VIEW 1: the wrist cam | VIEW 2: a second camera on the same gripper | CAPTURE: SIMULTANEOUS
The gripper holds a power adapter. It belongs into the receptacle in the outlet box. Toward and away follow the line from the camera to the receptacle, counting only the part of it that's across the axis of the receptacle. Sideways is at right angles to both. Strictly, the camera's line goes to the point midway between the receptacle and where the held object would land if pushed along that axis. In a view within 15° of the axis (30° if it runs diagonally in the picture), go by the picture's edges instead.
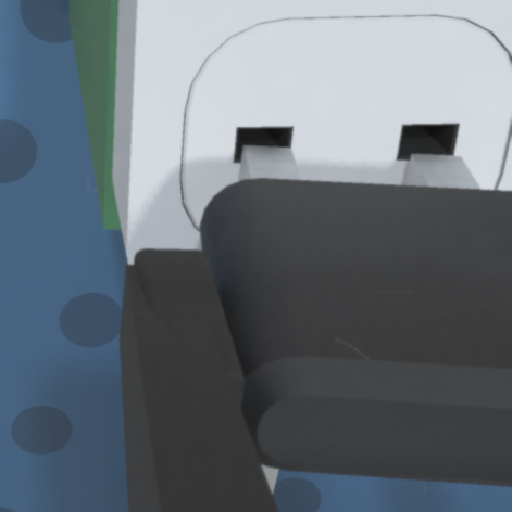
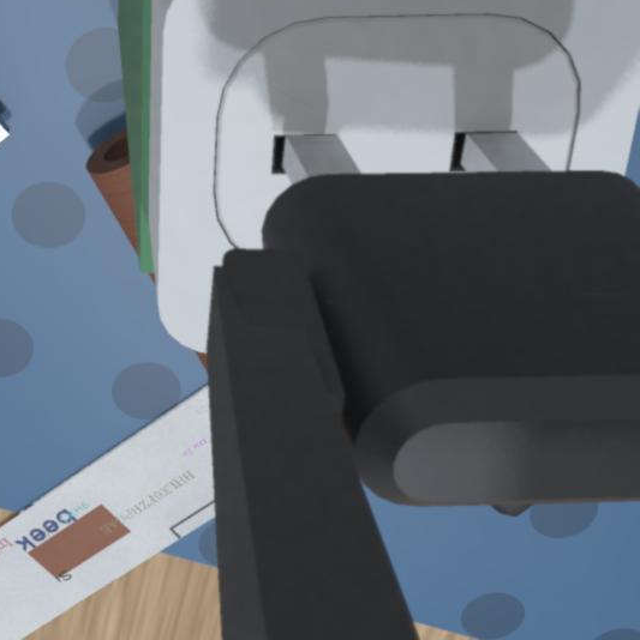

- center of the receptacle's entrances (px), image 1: (345, 143)
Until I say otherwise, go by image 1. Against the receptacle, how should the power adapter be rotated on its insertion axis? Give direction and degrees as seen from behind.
Anticlockwise 2°
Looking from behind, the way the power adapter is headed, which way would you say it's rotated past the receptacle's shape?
Clockwise.
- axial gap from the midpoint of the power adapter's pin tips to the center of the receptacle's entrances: 2.5 mm
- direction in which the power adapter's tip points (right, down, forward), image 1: [0.11, -0.50, 0.86]
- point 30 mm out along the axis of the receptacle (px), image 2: (452, 270)
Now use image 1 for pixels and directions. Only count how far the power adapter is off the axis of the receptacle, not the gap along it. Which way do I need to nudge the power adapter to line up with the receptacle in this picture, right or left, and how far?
Right, 1.0 mm
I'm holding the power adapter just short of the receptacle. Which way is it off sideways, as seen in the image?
Left.
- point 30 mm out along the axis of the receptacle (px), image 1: (409, 247)
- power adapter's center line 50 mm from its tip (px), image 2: (558, 376)
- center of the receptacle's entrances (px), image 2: (393, 152)
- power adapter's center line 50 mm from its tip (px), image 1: (433, 368)
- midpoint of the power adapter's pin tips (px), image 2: (398, 147)
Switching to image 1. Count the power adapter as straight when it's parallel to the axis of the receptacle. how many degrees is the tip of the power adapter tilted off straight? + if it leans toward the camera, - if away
-3°
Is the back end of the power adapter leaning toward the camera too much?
Yes
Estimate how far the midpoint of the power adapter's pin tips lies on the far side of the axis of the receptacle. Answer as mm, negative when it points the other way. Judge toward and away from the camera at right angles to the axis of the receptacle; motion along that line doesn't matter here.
+1.5
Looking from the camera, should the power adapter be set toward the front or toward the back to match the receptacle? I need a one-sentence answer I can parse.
It should be set toward the front.
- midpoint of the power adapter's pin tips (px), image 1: (348, 163)
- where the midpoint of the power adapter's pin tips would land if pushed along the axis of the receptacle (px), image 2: (394, 139)
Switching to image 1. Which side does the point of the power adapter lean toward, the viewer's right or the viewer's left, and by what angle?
The viewer's right, 4°
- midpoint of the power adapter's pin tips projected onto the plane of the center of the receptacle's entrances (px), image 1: (343, 155)
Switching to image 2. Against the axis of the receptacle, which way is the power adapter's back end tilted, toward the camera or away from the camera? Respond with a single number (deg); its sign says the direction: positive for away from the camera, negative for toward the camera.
+2
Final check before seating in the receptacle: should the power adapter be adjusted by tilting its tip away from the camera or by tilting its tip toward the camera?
It should be adjusted by tilting its tip 2° away from the camera.
